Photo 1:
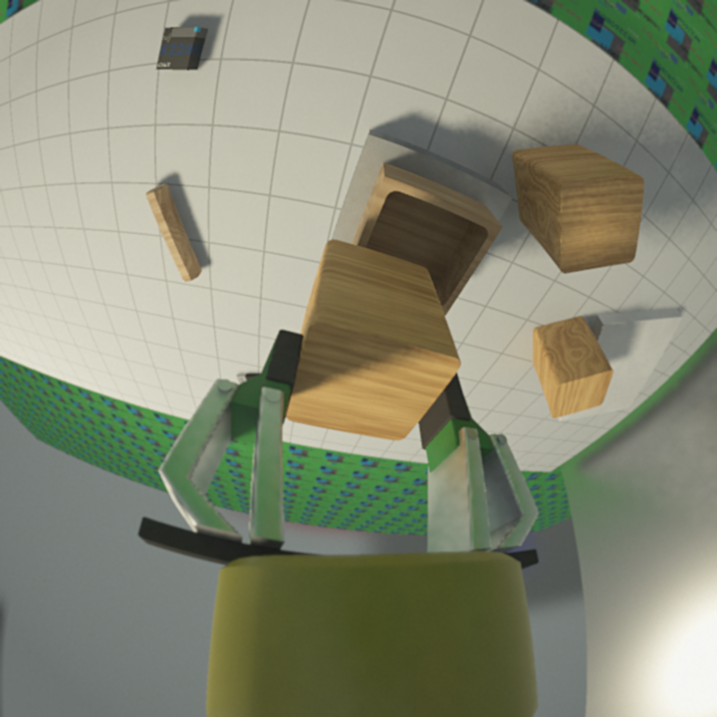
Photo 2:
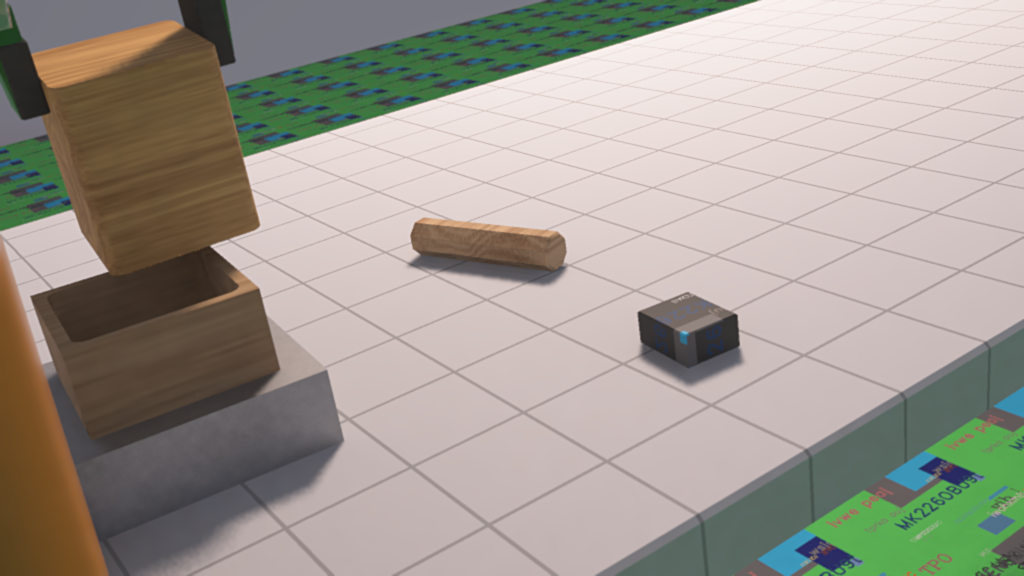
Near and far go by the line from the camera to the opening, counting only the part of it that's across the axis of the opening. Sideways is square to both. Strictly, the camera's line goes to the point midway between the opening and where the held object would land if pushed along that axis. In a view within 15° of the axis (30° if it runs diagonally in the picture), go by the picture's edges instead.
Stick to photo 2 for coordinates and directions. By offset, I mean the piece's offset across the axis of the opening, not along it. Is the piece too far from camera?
Yes
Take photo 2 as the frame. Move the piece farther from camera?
No
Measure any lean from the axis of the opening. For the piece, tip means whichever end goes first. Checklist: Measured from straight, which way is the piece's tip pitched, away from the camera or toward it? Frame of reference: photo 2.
The tip is pitched 5° away from the camera.
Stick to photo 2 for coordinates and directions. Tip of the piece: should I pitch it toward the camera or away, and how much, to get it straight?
Toward, 5°
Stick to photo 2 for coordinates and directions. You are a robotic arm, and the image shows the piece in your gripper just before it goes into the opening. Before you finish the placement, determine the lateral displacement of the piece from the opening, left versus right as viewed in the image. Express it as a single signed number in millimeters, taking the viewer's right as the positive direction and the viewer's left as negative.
+16.3 mm
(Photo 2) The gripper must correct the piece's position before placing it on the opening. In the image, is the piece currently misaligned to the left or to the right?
To the right
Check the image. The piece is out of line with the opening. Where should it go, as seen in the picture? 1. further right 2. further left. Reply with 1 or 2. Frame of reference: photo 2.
2
